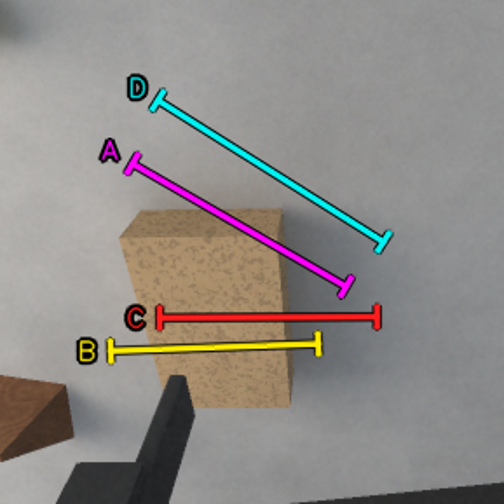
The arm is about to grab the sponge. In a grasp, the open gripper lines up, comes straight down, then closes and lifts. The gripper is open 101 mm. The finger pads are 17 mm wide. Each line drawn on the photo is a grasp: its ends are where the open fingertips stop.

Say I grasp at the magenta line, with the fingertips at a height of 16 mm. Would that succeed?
No
